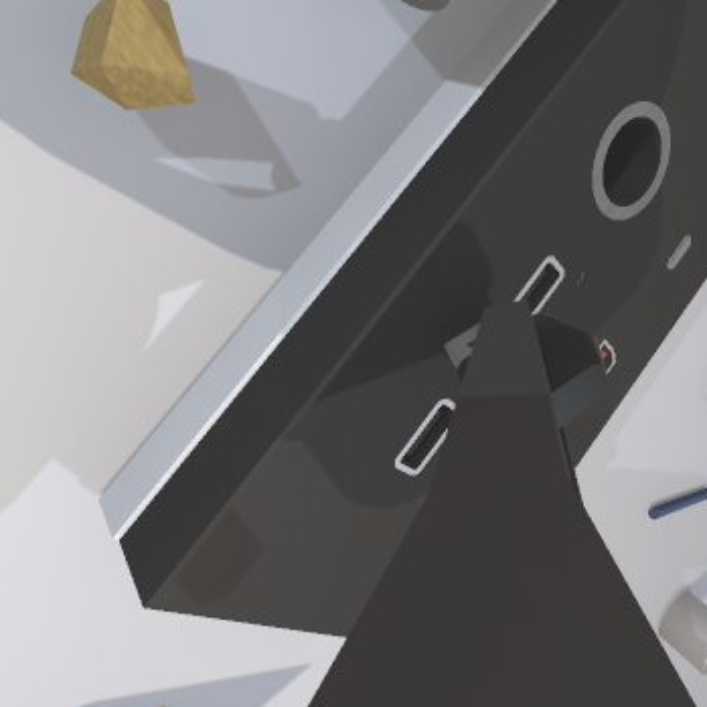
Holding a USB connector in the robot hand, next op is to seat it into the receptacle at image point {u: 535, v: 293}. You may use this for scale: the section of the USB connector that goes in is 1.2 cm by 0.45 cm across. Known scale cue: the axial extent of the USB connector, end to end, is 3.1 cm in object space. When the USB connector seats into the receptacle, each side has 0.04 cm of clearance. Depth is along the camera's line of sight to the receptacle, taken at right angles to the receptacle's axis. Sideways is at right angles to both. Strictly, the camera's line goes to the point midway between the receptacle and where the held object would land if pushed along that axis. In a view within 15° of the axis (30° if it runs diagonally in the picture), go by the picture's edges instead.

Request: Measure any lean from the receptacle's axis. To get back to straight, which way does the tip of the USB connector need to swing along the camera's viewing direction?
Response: Toward the camera
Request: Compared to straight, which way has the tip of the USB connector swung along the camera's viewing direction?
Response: Away from the camera
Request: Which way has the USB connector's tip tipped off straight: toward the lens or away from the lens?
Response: Away from the lens, by 17°.
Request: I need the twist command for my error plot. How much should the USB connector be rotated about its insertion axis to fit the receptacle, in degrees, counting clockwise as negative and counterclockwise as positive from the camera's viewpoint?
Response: 24°
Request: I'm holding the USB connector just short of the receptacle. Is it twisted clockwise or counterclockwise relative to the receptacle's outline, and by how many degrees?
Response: Clockwise, 24 degrees.
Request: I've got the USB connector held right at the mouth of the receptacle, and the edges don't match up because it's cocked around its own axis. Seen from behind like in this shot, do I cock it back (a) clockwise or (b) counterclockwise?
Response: b
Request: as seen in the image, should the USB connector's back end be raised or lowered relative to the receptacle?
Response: it should be lowered.
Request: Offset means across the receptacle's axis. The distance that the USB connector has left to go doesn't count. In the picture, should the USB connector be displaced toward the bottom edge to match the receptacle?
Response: No
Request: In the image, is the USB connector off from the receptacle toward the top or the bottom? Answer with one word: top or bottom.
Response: bottom
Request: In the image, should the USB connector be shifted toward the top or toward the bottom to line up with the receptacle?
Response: Toward the top
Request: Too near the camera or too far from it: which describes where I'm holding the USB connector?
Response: Too near the camera.
